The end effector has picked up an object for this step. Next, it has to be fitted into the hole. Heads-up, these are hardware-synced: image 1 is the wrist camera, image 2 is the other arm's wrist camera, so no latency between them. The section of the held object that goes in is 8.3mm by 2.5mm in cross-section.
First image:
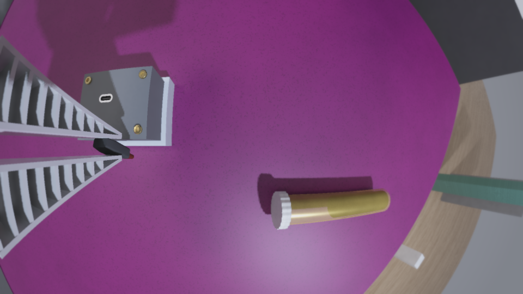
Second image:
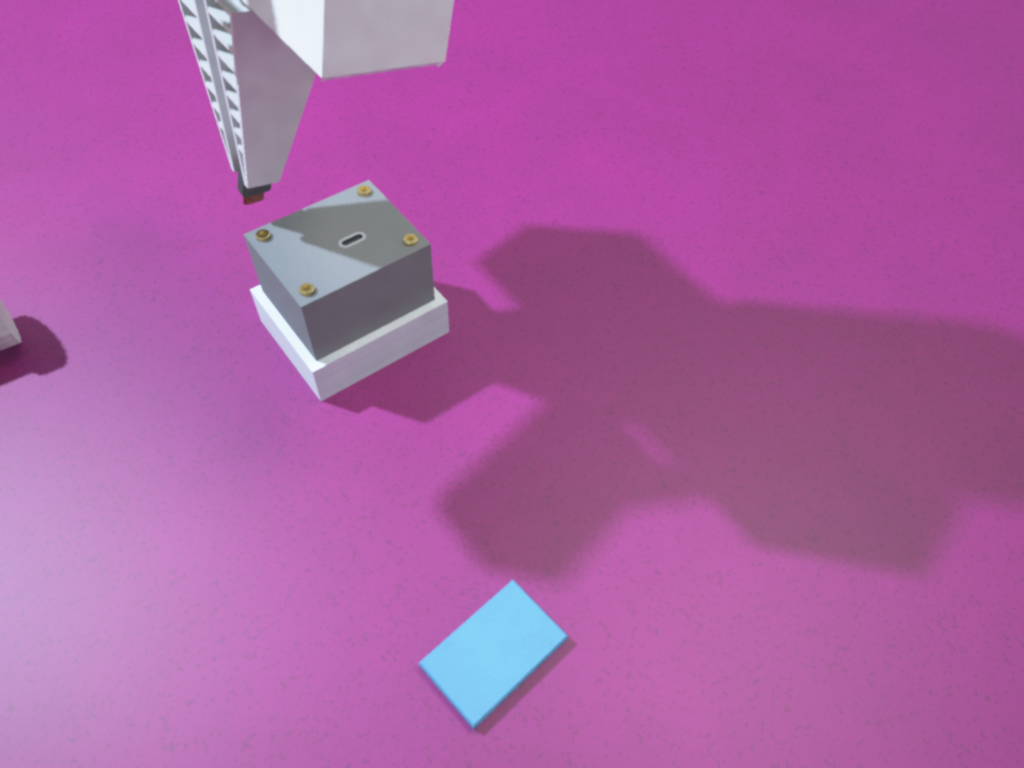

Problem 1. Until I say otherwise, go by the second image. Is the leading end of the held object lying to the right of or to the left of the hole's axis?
left
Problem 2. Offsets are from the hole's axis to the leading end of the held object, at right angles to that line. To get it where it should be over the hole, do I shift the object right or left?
right
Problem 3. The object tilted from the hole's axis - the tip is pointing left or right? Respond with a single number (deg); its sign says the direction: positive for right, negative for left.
-14
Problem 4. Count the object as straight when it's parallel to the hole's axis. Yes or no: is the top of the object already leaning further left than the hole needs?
no
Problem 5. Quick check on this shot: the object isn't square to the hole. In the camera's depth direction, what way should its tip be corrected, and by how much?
Toward the camera, 13°
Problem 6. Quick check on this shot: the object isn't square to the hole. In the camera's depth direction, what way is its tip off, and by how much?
Away from the camera, 13°
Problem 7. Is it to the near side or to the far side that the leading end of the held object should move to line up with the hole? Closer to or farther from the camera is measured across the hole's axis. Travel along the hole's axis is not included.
near side
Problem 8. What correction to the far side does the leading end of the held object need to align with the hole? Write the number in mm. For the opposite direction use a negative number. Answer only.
-27
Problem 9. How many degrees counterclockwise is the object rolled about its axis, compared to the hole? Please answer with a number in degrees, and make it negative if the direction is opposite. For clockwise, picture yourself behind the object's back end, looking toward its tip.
0
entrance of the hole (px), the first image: x=105, y=98
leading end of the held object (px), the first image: x=128, y=156
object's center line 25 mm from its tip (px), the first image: x=102, y=143
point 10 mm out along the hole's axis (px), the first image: x=97, y=94
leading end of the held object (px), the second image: x=253, y=200
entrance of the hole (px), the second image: x=352, y=239
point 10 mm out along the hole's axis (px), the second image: x=348, y=219
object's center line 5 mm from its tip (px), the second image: x=253, y=192
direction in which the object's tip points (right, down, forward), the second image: [-0.33, 0.43, 0.84]
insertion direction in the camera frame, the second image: [-0.03, 0.58, 0.81]
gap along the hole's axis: 4 mm
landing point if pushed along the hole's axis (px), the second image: x=255, y=208
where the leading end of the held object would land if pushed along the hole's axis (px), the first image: x=131, y=156
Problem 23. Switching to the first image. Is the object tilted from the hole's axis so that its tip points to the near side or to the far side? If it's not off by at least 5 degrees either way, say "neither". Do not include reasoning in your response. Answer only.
near side
